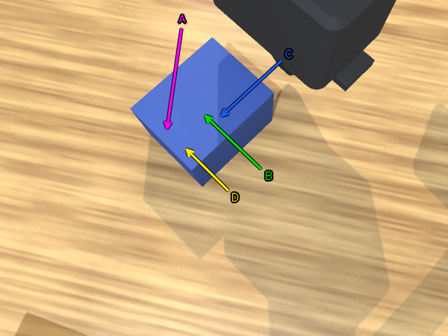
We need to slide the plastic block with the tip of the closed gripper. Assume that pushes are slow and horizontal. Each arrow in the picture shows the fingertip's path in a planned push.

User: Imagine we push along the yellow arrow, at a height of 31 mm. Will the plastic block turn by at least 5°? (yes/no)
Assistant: yes
